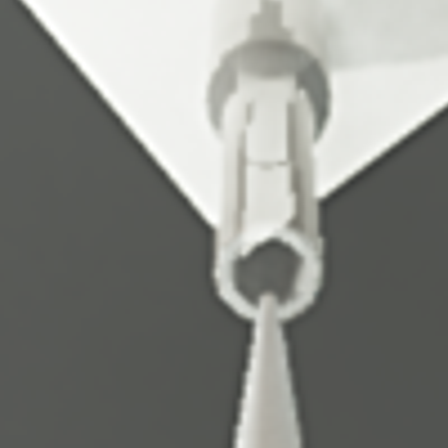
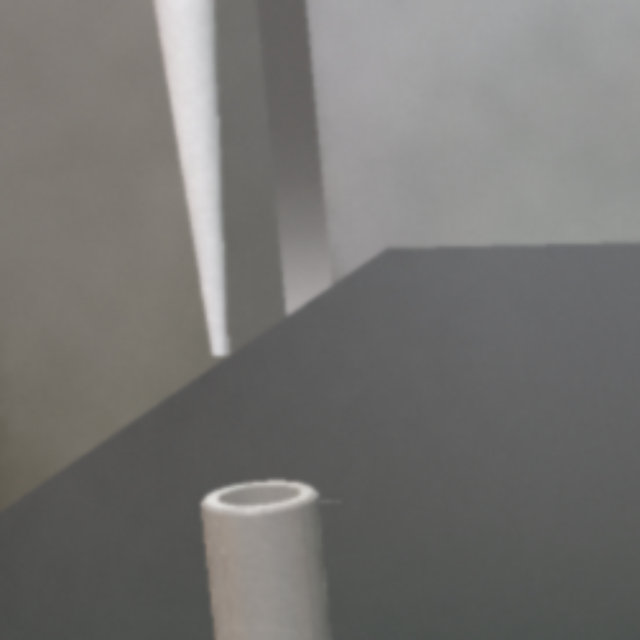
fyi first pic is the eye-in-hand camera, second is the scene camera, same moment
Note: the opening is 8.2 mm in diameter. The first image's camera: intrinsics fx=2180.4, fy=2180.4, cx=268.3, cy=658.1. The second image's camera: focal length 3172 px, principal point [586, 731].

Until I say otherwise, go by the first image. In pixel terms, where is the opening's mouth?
[268, 273]

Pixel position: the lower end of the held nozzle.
[268, 301]

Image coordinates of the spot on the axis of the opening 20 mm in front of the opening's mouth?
[268, 349]

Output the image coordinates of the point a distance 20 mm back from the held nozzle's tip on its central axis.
[268, 383]

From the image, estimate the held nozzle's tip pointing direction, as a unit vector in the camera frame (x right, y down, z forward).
[0.00, -0.52, 0.85]

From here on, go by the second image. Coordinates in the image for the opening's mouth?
[259, 495]

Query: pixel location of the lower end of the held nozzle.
[220, 353]

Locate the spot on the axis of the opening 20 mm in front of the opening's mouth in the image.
[239, 292]

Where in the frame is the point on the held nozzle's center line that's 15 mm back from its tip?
[204, 198]

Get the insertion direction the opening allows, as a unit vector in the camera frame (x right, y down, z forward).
[0.06, 0.94, 0.32]

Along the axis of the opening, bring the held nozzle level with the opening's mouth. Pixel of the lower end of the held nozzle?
[234, 494]

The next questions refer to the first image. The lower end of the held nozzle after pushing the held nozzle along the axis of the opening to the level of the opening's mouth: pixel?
[268, 250]

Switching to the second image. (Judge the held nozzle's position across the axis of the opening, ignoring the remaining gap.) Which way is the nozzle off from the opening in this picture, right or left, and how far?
Left, 2.3 mm

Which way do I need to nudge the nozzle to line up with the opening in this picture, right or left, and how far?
Right, 2.3 mm

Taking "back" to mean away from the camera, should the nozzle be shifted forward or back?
forward

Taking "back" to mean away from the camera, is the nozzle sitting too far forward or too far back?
too far back
